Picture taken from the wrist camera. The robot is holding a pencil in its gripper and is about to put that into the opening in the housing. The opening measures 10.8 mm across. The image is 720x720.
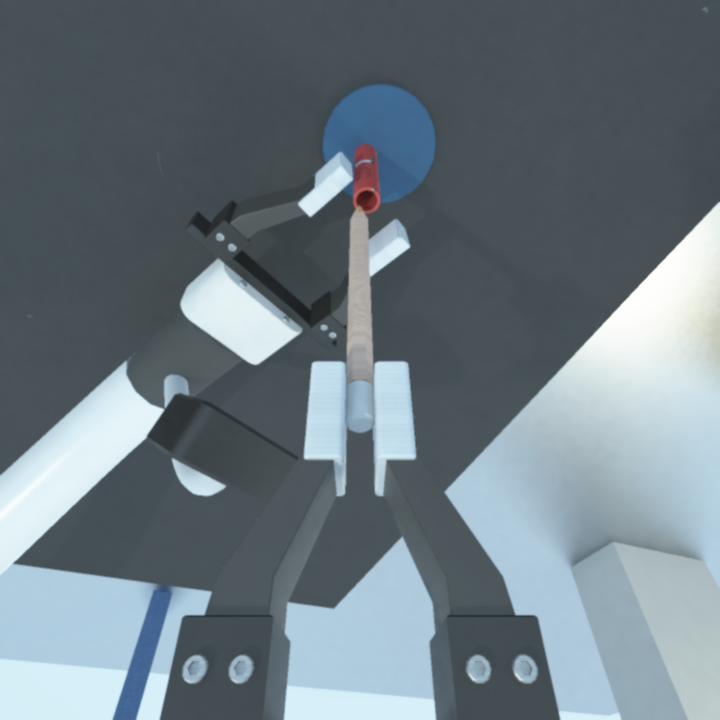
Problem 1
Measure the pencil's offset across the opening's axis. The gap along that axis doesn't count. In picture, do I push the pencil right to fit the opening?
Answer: Yes
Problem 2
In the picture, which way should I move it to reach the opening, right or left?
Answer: right
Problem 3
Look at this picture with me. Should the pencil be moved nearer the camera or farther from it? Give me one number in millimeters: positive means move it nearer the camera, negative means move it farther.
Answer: +2 mm
